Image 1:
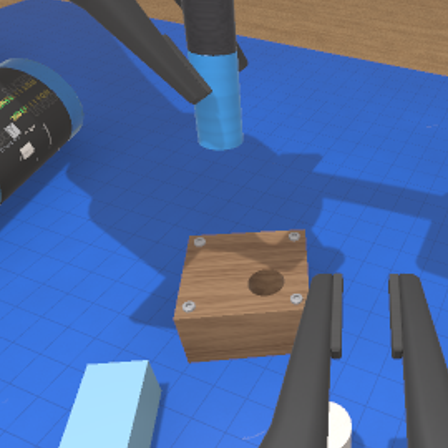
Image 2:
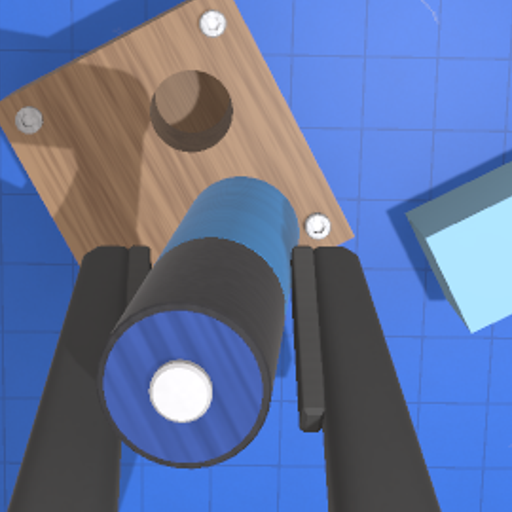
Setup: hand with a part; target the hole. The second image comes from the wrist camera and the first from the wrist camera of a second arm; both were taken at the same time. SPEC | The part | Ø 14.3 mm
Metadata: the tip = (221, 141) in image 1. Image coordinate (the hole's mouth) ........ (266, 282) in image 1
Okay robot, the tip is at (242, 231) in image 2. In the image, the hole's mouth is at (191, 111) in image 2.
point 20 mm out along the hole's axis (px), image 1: (261, 249)
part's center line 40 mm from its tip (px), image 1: (209, 12)
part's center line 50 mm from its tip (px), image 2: (182, 388)
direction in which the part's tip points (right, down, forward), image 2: [0.12, -0.18, 0.98]
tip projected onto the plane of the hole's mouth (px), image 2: (227, 138)
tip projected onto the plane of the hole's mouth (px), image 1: (247, 289)
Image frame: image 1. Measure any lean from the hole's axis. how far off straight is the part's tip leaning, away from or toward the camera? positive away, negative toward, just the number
-7°
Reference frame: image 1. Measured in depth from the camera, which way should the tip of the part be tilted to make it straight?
Away from the camera
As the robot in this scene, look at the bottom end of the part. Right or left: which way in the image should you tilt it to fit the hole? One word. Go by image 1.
right
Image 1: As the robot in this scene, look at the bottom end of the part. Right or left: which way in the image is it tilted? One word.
left
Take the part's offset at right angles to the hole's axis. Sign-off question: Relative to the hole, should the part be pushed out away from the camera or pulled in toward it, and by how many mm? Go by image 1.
Out away from the camera, 2.6 mm
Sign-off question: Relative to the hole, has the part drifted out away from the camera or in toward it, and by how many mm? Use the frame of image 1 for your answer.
In toward the camera, 2.6 mm
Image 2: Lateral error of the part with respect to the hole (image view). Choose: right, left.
Right
